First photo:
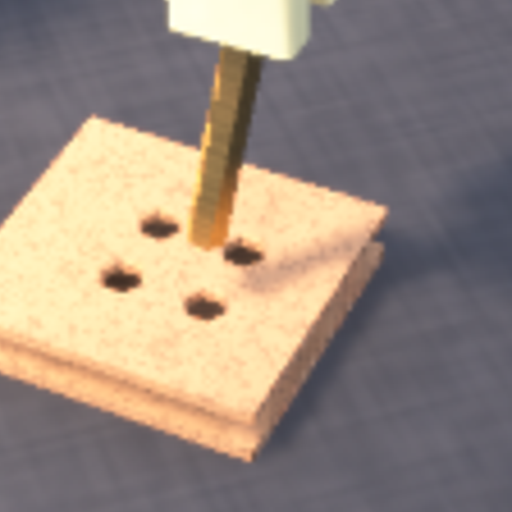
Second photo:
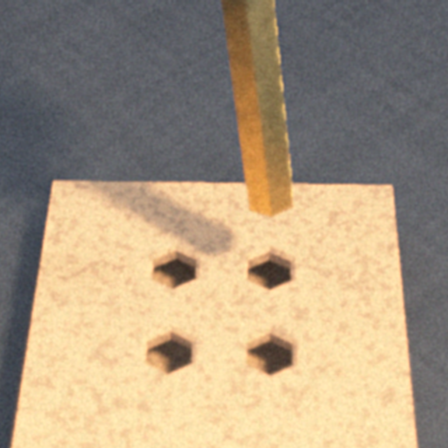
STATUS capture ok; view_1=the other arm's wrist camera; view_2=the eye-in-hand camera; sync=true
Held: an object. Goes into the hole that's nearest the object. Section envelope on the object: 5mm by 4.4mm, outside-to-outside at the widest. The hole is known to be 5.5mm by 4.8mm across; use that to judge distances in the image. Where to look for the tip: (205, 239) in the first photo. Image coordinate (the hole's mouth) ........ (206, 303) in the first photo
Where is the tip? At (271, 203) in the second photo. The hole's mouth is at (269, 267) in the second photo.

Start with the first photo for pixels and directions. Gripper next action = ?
Swing the object's rear end 9° left and 3° closer to the camera, pivoting on its tip. Then push it straight in.
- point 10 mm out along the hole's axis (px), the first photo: (205, 240)
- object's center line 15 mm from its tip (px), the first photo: (226, 135)
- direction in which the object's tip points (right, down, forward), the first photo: [-0.12, 0.78, 0.62]
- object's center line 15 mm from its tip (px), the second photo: (256, 76)
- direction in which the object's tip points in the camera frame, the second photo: [0.12, 0.69, 0.72]
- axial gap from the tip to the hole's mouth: 10.1 mm
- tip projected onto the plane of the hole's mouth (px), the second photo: (268, 268)
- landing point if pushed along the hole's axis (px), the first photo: (205, 302)
